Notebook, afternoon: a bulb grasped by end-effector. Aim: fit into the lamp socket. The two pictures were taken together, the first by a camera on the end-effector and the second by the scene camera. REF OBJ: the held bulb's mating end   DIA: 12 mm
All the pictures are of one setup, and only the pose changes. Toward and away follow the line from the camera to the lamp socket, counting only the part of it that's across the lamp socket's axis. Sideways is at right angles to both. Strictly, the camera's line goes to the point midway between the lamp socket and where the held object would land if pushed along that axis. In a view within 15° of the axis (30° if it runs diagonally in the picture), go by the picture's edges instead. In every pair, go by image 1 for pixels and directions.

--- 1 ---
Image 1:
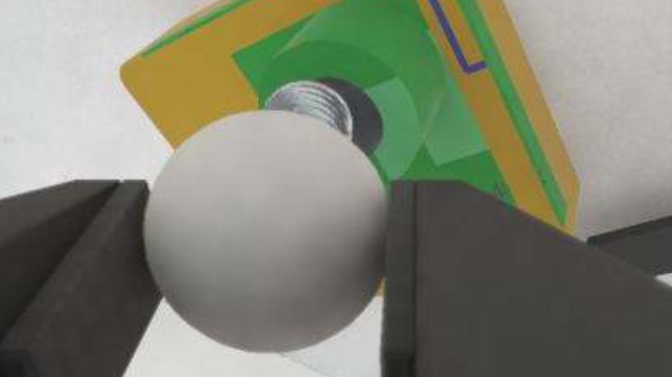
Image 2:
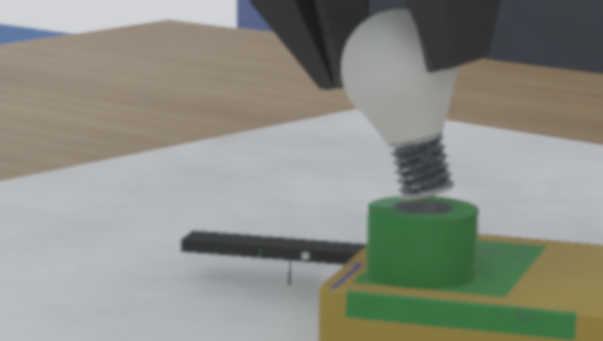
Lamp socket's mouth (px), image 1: (337, 121)
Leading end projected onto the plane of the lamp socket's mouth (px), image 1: (318, 108)

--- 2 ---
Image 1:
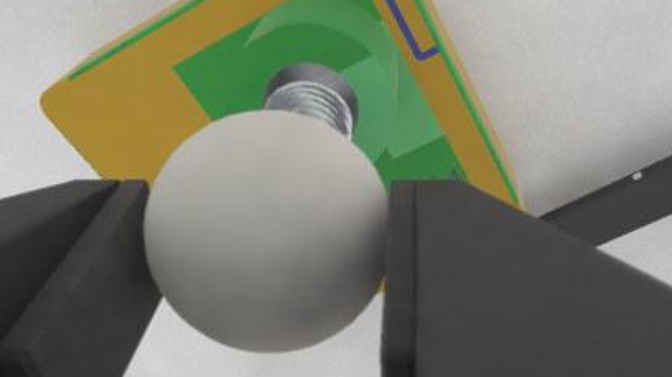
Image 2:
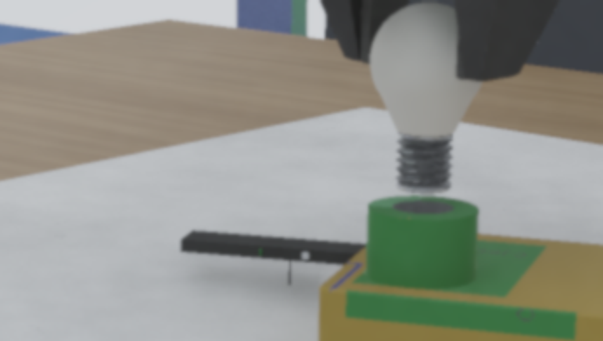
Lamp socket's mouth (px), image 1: (311, 109)
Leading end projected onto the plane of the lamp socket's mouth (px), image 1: (313, 109)

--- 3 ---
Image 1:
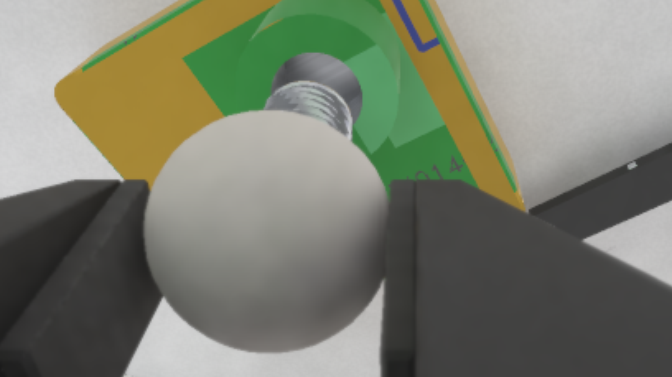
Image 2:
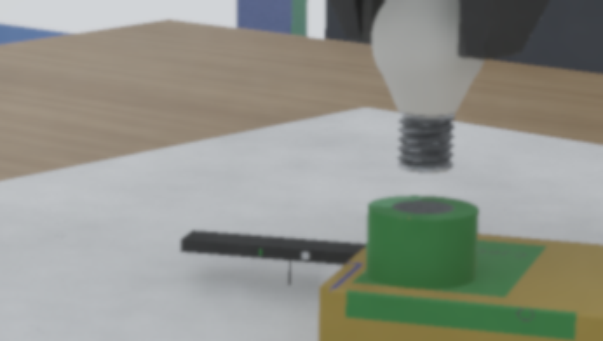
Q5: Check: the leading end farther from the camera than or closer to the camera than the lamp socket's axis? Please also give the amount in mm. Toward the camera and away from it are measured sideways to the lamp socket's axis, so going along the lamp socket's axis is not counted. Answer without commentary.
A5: 0.0 mm
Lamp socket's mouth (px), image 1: (316, 97)
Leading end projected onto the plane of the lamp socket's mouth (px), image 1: (316, 97)

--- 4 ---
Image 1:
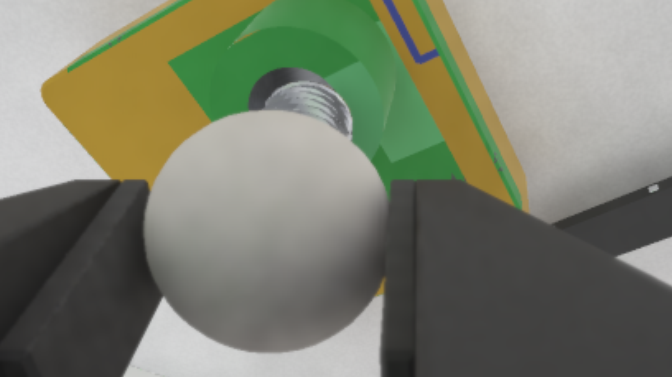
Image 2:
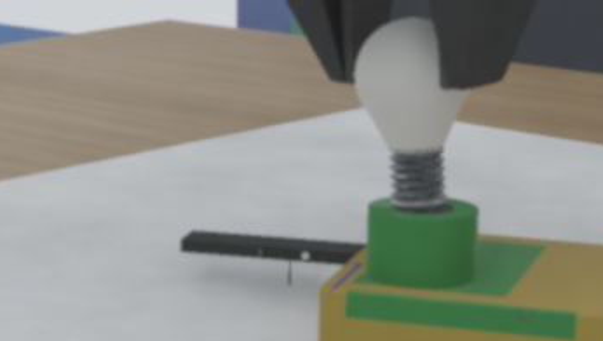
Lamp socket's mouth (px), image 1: (296, 114)
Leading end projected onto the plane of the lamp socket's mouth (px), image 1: (310, 119)
